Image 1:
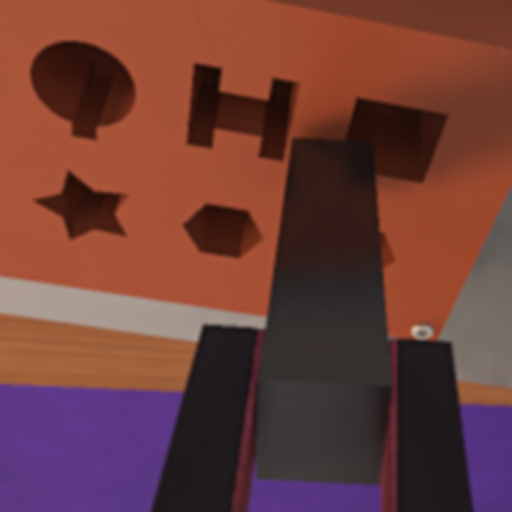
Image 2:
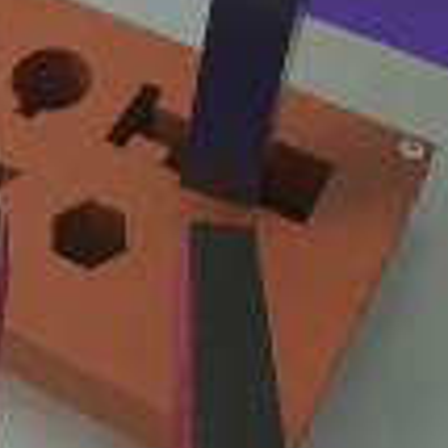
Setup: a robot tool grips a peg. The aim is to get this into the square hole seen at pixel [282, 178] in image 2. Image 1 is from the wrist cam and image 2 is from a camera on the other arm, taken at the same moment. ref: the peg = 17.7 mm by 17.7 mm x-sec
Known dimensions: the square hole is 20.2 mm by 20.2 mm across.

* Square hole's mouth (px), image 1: [391, 142]
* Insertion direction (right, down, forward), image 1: [0.03, -0.74, 0.67]
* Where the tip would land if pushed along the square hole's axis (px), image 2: [222, 186]
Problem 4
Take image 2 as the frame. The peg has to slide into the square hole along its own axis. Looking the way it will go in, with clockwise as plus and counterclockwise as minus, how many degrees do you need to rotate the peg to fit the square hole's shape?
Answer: +8°
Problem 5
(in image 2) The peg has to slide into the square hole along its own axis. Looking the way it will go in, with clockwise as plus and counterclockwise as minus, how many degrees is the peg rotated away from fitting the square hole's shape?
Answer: -8°
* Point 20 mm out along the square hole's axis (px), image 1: [392, 205]
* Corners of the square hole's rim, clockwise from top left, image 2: [261, 134], [336, 165], [303, 226], [226, 191]
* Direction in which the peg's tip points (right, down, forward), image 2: [-0.10, 0.80, 0.60]
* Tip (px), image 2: [223, 176]
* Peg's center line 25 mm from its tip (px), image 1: [328, 228]
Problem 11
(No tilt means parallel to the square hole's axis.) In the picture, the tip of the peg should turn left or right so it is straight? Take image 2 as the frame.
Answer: right
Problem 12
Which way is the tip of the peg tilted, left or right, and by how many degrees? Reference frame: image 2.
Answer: Left, 3 degrees
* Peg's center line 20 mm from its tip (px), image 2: [238, 108]
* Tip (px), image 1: [330, 177]
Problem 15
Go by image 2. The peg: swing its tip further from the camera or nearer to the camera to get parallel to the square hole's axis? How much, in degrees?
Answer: Further, 17°
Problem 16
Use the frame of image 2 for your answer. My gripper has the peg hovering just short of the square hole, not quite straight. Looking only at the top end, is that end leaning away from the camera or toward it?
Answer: Away from the camera.
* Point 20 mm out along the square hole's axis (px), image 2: [292, 128]
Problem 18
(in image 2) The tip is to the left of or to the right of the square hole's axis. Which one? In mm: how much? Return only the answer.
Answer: Left, 13.9 mm
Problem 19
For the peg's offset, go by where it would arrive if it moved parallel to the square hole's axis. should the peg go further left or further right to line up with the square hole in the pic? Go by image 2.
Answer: further right
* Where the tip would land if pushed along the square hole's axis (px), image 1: [330, 164]
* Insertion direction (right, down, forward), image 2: [0.02, 0.60, 0.80]
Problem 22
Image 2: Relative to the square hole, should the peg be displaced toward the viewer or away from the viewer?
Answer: Away from the viewer
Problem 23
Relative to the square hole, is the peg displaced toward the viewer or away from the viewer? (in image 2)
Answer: Toward the viewer
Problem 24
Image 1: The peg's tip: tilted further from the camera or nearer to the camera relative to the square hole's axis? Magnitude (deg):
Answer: Further, 18°
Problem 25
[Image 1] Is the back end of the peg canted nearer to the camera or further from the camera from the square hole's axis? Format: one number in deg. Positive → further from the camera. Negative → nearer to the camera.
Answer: -18
